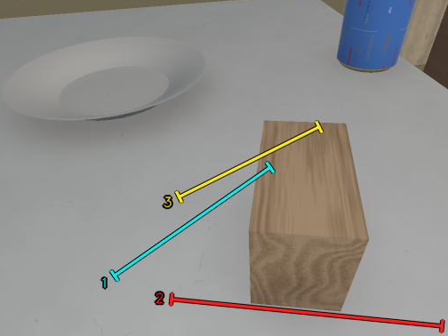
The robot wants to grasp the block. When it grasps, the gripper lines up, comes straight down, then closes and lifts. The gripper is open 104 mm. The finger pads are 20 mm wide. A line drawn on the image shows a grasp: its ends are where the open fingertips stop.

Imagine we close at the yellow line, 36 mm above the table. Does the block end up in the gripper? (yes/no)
no
